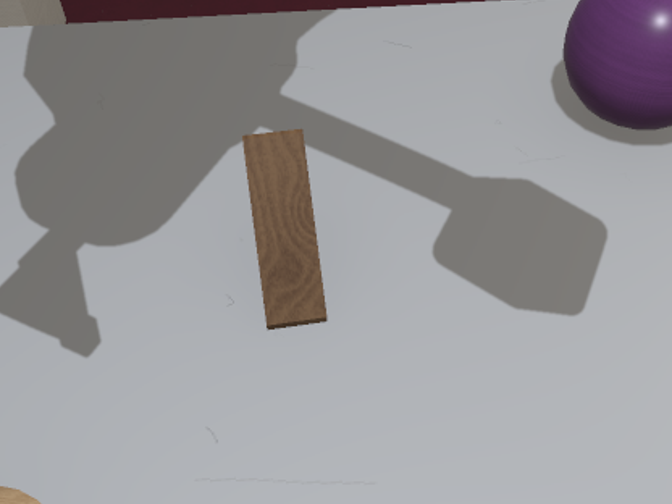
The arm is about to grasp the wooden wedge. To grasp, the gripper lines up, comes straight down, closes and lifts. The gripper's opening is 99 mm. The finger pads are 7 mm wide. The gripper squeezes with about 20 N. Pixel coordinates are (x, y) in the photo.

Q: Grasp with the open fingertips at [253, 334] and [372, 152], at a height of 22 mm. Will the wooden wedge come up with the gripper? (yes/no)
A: no
